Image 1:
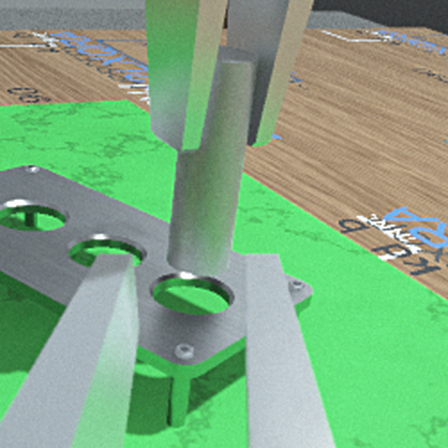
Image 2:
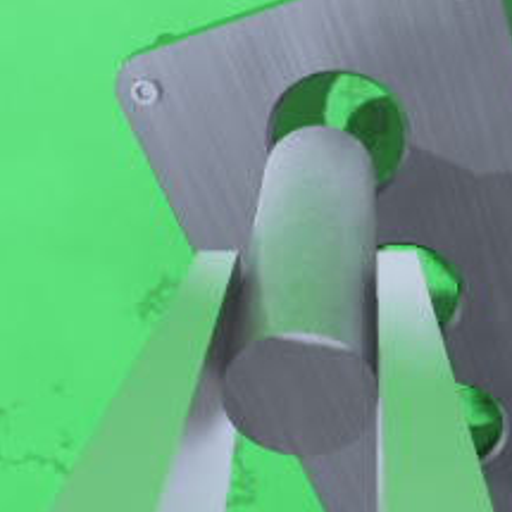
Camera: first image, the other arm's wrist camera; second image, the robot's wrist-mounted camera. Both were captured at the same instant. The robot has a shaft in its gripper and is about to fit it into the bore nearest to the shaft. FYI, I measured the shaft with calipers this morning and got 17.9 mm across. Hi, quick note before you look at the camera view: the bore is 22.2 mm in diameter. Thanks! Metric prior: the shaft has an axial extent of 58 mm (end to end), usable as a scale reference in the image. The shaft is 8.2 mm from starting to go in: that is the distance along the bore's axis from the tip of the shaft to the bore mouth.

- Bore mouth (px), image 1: (192, 292)
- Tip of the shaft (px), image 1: (198, 261)
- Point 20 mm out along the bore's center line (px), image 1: (199, 228)
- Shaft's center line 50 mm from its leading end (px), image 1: (219, 84)
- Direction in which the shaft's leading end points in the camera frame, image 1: [-0.13, 0.86, 0.49]
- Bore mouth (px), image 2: (338, 140)
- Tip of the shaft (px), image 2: (320, 177)
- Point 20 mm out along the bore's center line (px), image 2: (334, 194)
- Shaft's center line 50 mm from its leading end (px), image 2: (303, 357)
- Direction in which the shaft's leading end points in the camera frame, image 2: [0.00, -0.56, 0.83]
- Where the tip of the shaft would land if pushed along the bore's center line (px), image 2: (322, 156)
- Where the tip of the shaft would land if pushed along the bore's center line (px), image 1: (194, 286)
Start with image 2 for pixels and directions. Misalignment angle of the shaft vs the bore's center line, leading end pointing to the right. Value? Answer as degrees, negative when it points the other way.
0
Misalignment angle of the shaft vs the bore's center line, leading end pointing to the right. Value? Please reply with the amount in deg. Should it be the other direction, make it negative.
0
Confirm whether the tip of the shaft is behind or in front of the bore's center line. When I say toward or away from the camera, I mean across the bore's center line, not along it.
Behind
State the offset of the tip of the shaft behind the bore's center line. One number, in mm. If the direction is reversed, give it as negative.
3.1
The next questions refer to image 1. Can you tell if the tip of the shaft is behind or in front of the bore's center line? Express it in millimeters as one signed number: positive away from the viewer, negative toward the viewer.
3.9
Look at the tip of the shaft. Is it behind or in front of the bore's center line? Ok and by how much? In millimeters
Behind, 3.9 mm
